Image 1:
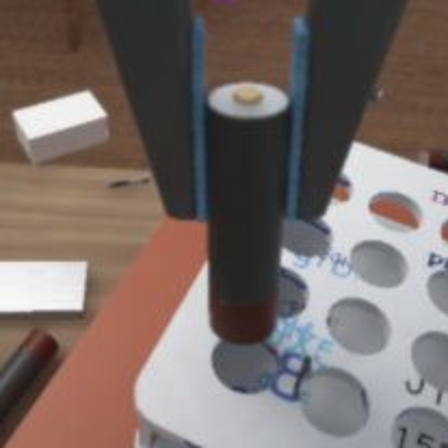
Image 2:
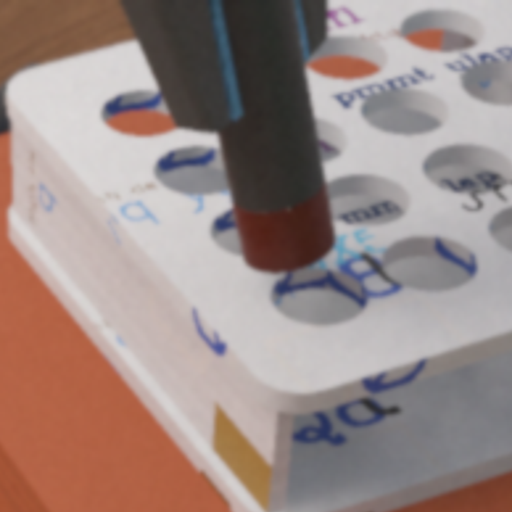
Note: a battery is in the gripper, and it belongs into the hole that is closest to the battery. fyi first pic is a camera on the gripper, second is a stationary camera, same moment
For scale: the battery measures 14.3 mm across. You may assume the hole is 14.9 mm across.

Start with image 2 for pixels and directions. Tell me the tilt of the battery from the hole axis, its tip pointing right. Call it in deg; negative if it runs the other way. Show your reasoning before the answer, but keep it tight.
Tip at (289, 249)
30 mm back along its center line: (254, 69)
If it were straight, that would be at (306, 71)
The difference has a component of 51.5 px left
At about 7.06 px/mm, that's 51.5 / 7.06 = 7.3 mm
Its back end leans asin(7.3 / 30) = 14° that way, so its tip points right
Answer: 14

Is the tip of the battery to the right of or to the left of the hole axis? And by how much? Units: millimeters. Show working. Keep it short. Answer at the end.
Tip at (289, 249), hole at (319, 296)
Gap along the axis ≈ 7.1 mm
Pushed straight in, it lands at (286, 288)
Its miss has a component of 33.6 px left
Scale that way ≈ 6.58 px/mm
Offset = 33.6 / 6.58 = 5.1 mm
Answer: left, 5.1 mm

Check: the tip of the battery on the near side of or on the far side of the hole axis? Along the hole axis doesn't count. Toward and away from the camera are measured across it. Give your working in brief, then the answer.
Image 2: tip at (289, 249), hole at (319, 296)
Image 1: tip at (242, 320), hole at (246, 360)
Let g be the gap along the axis, d the offset away from image 2's camera, and s the offset to the right in image 2
s ≈ -5.1 mm
In image 2 it looks 6.7 mm out along the axis: 0.82 g + 0.58 d = 6.7
In image 1 it looks -2.7 mm across the axis (right is positive): 0.67 d + 0.74 s = -2.7
Solving: g = 7.0 mm, d = 1.6 mm
Answer: far side
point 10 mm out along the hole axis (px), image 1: (252, 336)
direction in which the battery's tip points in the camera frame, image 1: [0.00, 0.84, 0.54]
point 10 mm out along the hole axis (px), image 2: (324, 241)
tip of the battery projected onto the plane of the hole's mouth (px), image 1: (238, 338)

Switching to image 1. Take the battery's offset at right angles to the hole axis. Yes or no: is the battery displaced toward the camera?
No
